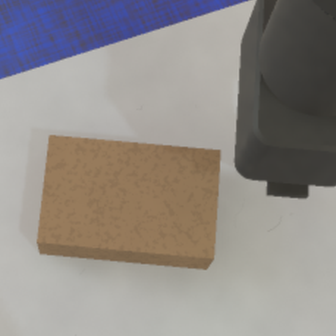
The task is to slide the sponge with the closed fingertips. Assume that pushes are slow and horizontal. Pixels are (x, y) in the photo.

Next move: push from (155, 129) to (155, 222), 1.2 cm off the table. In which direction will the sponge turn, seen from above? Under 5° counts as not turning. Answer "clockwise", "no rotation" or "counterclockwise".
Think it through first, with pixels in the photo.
In the photo, it goes mostly down.
The center of mass is at (128, 203).
The push's line passes right of the center of mass.
Pushing down, right of the center of mass, turns it clockwise.
Answer: clockwise
